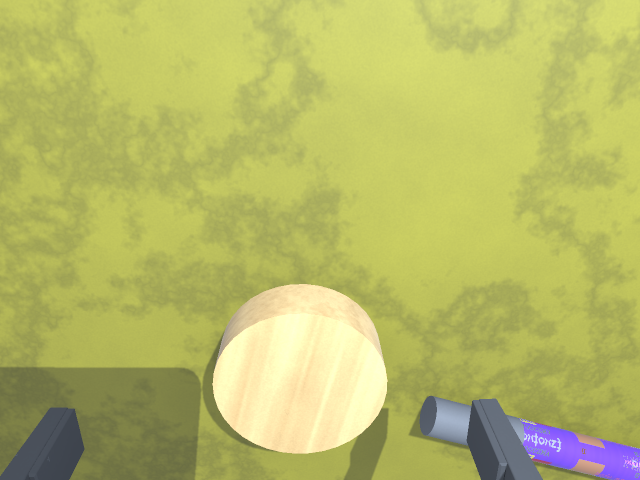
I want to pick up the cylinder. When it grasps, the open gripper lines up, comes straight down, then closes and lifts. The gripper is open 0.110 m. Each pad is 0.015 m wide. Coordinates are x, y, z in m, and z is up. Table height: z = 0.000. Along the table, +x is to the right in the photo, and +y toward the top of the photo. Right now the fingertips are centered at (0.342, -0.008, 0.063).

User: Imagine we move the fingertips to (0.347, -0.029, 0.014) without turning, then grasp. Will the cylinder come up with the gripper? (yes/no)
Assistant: yes
